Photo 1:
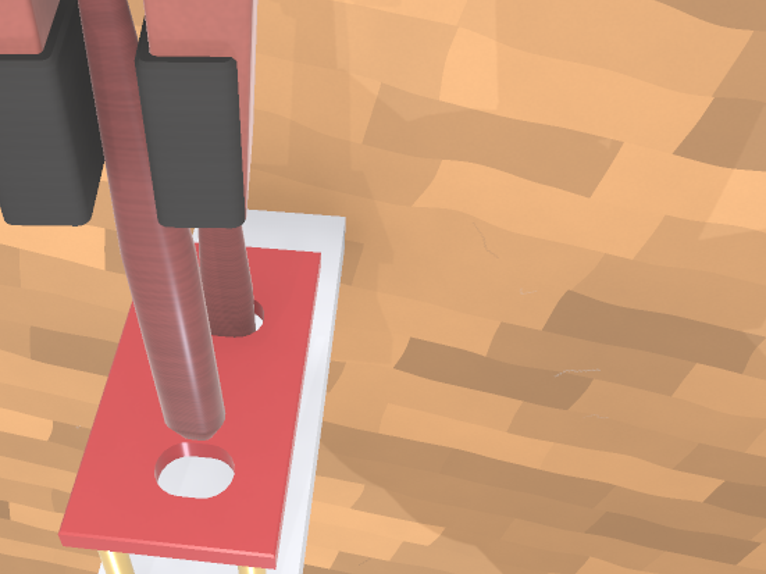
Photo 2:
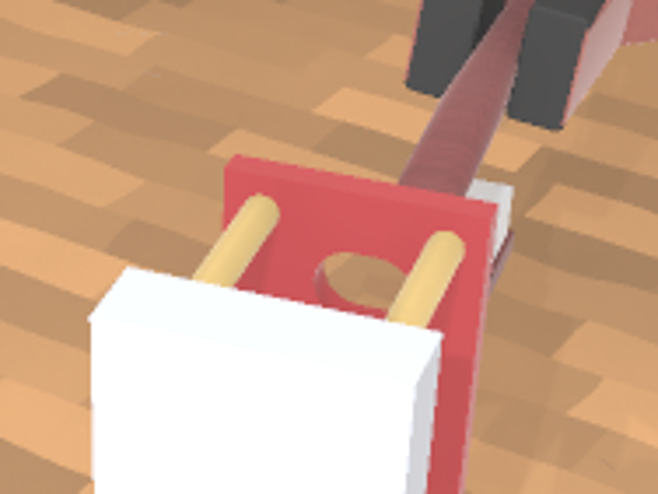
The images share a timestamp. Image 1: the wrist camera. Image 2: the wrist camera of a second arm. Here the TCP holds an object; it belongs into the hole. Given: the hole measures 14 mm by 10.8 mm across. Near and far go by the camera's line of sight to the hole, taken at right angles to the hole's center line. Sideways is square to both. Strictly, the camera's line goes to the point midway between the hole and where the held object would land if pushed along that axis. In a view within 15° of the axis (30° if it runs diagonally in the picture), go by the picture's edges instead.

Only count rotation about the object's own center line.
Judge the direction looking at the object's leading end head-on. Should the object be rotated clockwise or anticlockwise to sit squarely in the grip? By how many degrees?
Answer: clockwise, 9 degrees

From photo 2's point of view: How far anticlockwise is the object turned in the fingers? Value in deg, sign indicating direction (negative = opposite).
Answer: +9

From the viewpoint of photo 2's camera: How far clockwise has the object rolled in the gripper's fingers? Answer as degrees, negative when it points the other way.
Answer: -9

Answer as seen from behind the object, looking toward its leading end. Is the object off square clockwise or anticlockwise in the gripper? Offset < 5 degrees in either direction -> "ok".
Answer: clockwise
